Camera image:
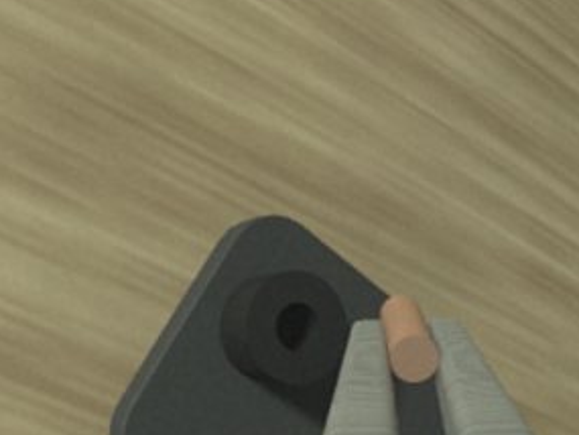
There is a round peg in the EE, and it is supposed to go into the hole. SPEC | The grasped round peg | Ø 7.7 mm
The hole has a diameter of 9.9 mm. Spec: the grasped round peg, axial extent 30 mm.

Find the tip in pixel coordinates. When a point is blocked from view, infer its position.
[400, 315]
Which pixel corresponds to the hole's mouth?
[297, 327]
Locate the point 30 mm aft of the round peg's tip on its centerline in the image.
[414, 358]
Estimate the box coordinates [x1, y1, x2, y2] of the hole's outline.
[275, 302, 319, 352]
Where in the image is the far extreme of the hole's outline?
[319, 326]
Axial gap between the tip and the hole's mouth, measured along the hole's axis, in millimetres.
17.7 mm
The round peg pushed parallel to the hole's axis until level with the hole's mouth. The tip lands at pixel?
[351, 318]
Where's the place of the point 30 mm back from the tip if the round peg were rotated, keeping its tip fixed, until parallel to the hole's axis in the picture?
[504, 308]
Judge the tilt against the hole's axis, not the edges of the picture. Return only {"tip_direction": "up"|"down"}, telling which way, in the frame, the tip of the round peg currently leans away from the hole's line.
{"tip_direction": "up"}
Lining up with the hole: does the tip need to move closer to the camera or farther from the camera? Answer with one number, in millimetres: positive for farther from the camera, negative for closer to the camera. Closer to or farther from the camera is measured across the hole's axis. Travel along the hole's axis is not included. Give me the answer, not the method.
-12.7
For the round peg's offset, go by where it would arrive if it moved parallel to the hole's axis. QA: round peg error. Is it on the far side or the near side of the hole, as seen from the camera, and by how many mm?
Far side, 12.7 mm
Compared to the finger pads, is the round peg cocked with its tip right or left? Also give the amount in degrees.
0°
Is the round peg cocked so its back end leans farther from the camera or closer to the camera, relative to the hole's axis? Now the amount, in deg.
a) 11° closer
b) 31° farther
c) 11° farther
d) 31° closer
d
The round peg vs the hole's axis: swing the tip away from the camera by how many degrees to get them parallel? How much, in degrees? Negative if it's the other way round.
-31
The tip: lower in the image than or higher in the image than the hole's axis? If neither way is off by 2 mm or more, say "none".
none
